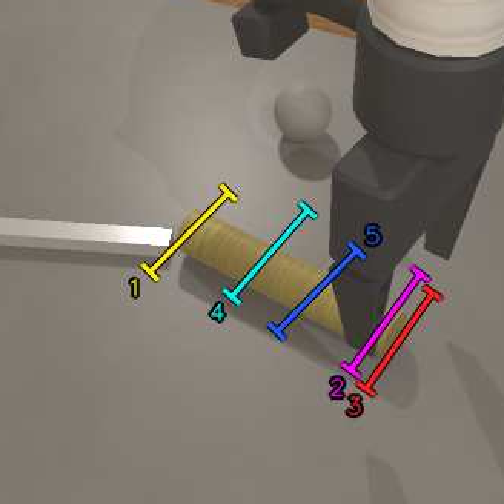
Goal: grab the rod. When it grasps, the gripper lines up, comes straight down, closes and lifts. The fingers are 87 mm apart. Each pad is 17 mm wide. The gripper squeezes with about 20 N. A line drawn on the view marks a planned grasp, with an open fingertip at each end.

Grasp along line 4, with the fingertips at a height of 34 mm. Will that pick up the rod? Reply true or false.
false
